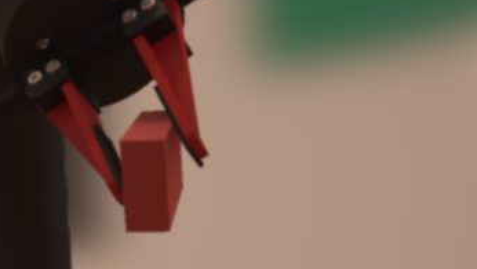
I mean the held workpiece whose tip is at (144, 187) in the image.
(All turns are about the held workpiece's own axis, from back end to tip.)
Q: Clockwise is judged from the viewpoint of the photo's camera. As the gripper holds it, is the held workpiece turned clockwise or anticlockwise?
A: Clockwise
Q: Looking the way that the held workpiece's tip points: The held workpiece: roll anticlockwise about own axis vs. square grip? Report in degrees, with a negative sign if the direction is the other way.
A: 28.7
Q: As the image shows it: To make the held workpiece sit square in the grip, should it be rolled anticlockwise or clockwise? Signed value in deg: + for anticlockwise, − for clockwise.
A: 28.7
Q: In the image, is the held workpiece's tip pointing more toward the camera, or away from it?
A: Toward
